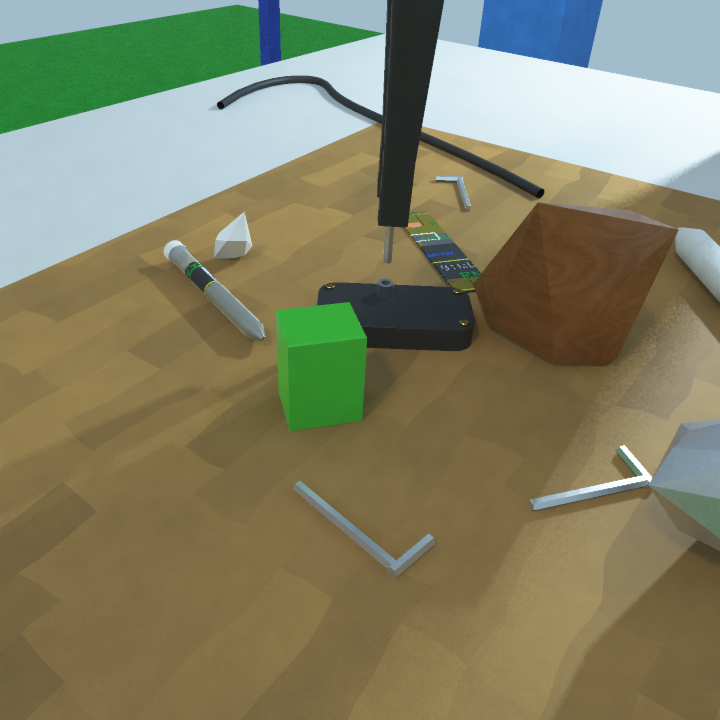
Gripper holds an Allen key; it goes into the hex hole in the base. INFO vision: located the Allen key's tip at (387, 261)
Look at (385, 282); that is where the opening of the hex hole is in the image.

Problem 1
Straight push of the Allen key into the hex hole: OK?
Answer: Yes. It's lined up and straight, so slide it straight in.
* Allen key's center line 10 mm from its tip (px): (388, 242)
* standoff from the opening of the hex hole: 11 mm
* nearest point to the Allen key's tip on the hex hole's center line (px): (387, 261)
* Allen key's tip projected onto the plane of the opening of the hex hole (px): (385, 282)
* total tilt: 0°
